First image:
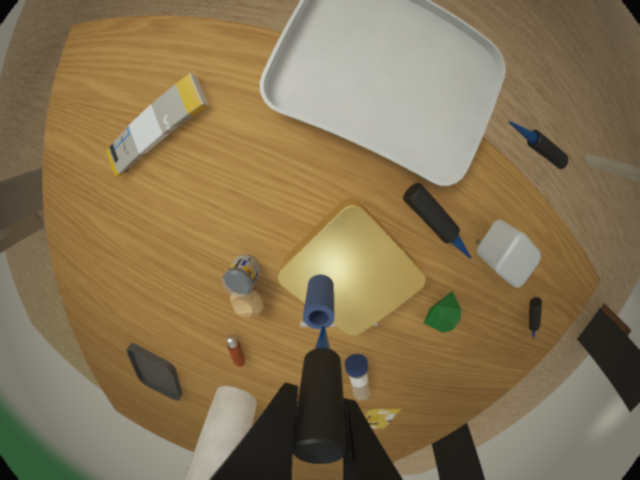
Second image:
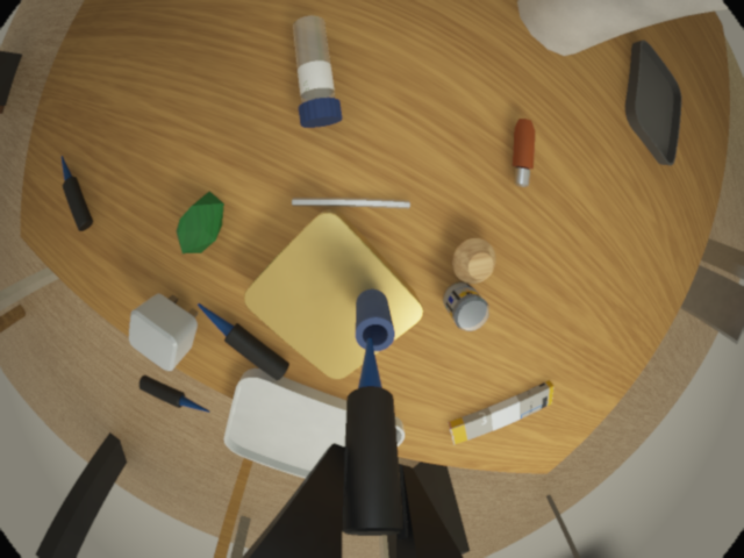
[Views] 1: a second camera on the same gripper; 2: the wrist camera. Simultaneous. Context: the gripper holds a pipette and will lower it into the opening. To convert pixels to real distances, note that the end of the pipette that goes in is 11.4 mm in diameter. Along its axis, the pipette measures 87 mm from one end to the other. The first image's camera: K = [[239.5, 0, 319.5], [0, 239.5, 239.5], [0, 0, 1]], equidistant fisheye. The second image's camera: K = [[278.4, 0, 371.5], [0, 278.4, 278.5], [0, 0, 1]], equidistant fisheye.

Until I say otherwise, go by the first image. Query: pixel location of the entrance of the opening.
(318, 318)
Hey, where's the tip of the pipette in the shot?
(323, 327)
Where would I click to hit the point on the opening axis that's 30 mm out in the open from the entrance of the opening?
(316, 353)
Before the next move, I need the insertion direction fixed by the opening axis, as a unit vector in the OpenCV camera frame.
[0.04, -0.39, 0.92]
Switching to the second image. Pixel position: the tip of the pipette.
(369, 339)
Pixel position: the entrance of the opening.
(375, 335)
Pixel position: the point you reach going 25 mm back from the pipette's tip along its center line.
(370, 381)
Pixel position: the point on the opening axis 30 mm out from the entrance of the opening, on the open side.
(378, 372)
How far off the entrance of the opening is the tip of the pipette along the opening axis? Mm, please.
7.0 mm
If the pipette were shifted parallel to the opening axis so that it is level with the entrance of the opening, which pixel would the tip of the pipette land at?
(369, 332)
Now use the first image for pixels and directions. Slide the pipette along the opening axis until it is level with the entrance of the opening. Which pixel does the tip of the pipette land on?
(323, 319)
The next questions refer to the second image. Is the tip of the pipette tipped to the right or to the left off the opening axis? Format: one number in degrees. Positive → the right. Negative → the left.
2
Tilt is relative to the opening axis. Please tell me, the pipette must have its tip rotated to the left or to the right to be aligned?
To the left.
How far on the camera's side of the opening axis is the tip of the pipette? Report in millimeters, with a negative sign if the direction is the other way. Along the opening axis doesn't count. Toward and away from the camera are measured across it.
2.0
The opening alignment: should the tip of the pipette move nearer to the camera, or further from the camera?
further
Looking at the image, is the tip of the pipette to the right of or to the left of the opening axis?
left
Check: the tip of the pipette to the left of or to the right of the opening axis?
left
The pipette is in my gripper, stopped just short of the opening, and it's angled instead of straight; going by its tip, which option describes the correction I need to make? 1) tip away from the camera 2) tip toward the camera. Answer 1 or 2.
1
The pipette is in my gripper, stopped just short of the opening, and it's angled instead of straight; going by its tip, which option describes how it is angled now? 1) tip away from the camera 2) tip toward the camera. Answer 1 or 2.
2
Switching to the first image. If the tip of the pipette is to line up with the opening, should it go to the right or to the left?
left
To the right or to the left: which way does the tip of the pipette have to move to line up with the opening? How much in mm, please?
3.3 mm left
